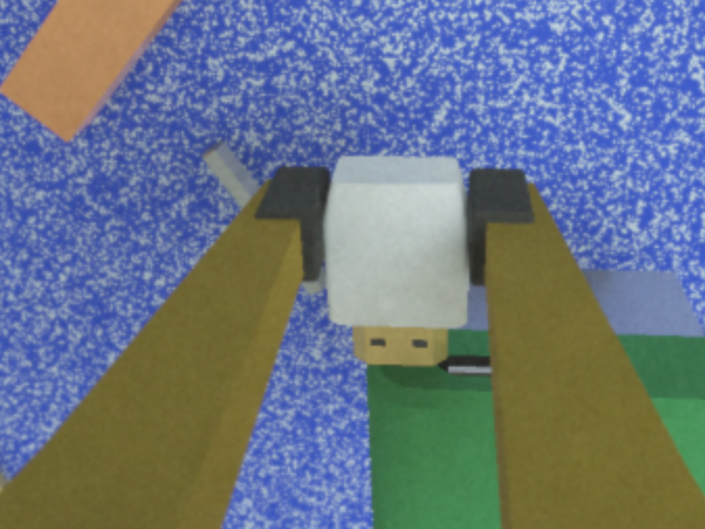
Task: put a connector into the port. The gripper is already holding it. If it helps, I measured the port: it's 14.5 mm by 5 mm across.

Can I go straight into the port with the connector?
Not yet. Shift the connector 0.0129 m right and 0.0013 m to the far side. Then slide it straight in.
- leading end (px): [400, 356]
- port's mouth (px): [485, 365]
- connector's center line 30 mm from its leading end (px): [396, 178]
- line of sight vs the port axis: 53 degrees
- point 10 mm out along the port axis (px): [487, 310]
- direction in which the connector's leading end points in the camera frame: [0.04, 0.90, 0.44]
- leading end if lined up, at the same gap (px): [486, 353]
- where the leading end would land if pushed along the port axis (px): [400, 368]
